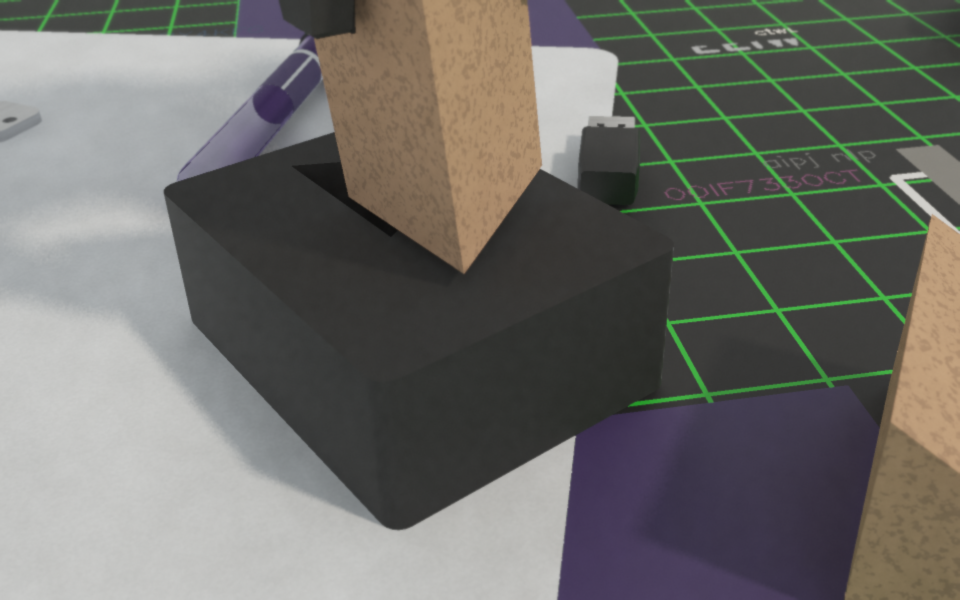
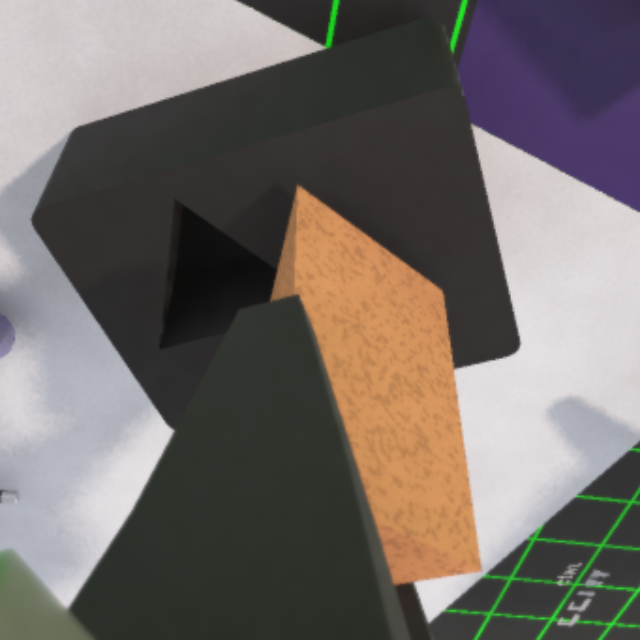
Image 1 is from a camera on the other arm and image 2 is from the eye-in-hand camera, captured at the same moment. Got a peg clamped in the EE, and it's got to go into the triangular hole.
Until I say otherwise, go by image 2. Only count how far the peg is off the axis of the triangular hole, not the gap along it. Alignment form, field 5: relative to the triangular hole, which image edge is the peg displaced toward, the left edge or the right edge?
Right edge
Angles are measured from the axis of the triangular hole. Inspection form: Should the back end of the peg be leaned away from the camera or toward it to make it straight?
The back end should be leaned 6° toward the camera.
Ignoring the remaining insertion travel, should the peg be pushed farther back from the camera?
Yes.
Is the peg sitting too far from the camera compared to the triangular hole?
No
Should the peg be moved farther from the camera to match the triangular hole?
Yes
